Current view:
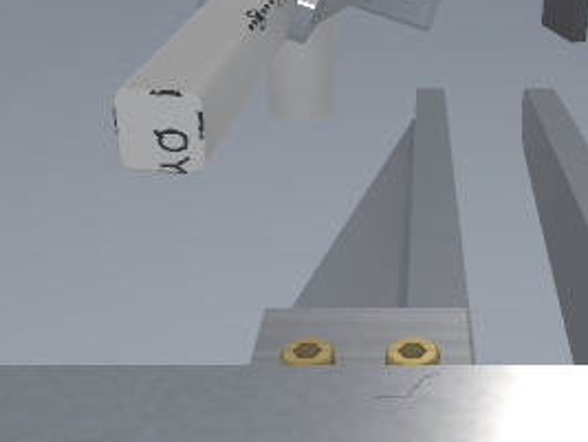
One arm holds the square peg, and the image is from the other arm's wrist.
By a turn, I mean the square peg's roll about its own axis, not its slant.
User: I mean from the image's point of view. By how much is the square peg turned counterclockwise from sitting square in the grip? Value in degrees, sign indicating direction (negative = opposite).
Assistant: +16.7
